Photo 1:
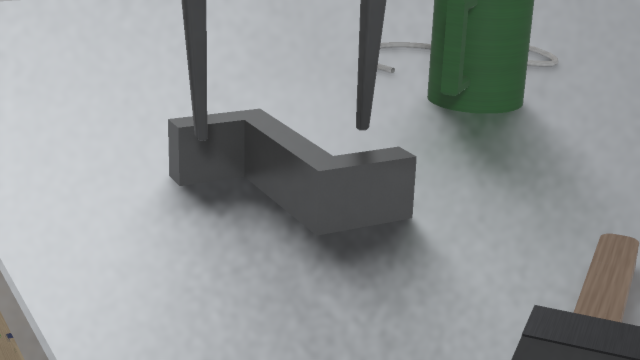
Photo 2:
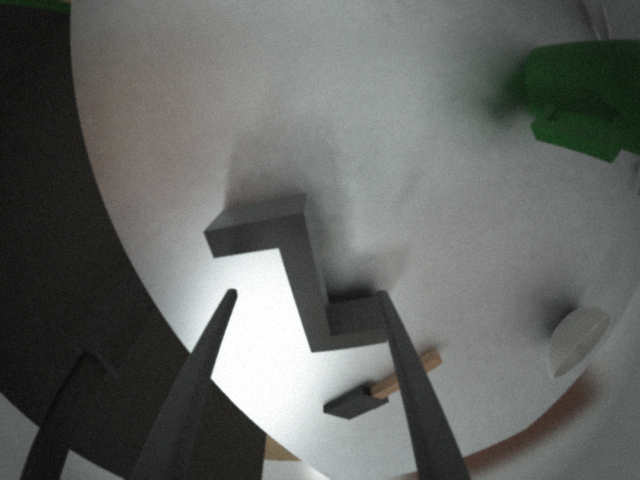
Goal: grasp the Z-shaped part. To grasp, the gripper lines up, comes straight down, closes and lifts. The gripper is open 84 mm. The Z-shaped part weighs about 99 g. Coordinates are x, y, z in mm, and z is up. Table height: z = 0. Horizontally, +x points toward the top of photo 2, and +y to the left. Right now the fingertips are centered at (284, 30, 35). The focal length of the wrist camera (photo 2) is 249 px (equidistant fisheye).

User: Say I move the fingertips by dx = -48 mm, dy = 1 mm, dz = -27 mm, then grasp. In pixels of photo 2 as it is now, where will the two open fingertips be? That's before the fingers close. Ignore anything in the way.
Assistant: (256, 317) and (361, 318)

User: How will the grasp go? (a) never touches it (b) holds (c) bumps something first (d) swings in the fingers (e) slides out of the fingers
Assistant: c
